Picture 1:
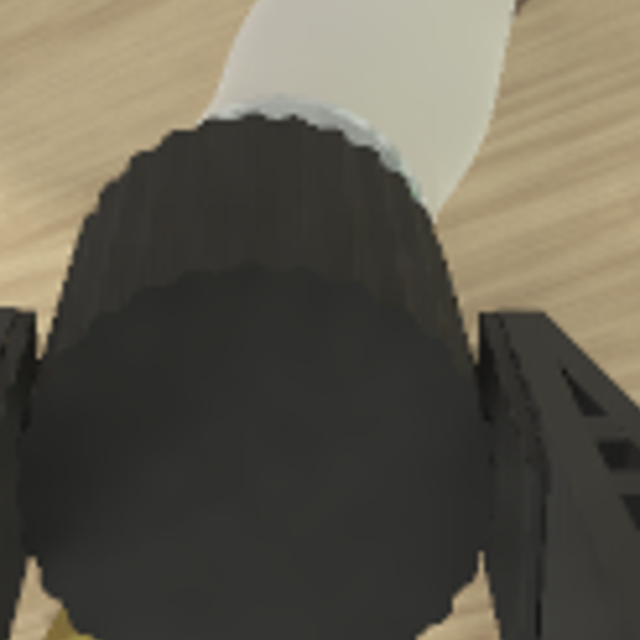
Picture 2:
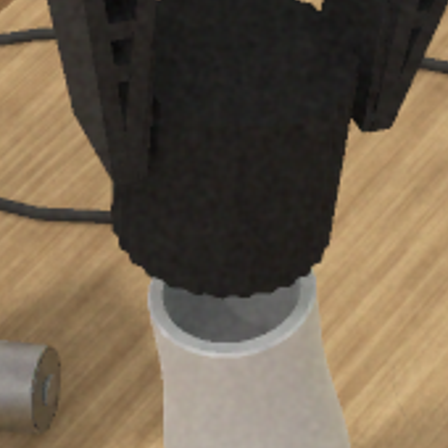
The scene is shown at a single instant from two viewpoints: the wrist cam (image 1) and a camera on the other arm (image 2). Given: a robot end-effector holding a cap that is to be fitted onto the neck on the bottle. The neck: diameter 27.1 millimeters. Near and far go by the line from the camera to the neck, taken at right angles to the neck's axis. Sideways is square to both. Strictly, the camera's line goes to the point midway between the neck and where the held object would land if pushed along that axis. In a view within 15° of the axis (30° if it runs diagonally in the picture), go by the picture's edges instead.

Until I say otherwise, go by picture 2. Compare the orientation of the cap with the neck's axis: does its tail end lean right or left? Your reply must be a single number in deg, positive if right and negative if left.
+11
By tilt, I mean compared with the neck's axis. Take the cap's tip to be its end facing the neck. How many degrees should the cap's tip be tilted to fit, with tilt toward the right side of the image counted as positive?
11°
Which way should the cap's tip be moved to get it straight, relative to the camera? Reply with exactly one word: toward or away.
away
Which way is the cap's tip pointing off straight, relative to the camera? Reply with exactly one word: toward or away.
toward
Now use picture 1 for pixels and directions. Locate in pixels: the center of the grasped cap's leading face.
(258, 292)
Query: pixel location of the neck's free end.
(289, 228)
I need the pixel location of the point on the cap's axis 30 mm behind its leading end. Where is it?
(256, 477)
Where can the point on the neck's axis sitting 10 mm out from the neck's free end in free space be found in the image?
(268, 270)
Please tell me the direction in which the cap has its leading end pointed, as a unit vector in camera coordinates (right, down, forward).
[-0.01, -0.23, 0.97]
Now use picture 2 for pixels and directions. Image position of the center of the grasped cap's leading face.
(221, 221)
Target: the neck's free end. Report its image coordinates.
(231, 288)
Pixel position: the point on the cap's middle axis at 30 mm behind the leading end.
(238, 60)
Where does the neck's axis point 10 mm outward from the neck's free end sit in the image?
(224, 246)
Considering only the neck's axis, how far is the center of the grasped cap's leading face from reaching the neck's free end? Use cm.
1.53 cm
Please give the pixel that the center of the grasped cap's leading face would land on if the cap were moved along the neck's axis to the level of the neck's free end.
(231, 287)
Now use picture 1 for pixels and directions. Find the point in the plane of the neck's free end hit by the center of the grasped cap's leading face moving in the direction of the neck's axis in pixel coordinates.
(291, 225)
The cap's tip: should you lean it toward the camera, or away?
toward
